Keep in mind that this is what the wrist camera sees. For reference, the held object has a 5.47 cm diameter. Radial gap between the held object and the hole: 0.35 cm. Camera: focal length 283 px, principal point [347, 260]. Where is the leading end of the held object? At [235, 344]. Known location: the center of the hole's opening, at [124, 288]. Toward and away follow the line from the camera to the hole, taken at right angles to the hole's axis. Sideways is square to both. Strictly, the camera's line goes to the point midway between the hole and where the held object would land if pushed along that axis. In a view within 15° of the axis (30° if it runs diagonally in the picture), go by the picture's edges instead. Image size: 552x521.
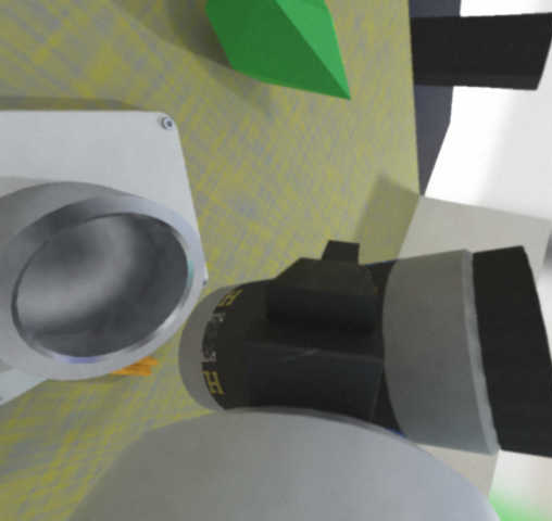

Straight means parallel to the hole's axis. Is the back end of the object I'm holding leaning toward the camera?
Yes.

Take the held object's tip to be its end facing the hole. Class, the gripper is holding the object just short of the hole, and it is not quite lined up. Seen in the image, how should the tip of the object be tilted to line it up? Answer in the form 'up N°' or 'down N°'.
up 17°

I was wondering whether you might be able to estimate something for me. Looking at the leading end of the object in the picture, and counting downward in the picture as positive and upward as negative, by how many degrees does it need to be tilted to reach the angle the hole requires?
-17°

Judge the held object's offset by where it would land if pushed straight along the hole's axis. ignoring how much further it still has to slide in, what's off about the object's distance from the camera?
it's too far

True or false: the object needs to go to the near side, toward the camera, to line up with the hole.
True

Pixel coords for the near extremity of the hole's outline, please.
[47, 249]

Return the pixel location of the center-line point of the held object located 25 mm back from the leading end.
[276, 344]

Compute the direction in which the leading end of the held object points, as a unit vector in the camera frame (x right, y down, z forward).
[-0.87, 0.15, 0.47]

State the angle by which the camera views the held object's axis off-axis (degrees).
40

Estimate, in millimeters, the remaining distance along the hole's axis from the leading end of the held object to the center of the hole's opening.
42.5 mm

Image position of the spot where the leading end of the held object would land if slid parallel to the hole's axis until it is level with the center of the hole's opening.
[173, 313]

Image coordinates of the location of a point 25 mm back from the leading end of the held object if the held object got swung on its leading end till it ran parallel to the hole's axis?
[279, 366]

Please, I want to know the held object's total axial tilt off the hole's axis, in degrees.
25
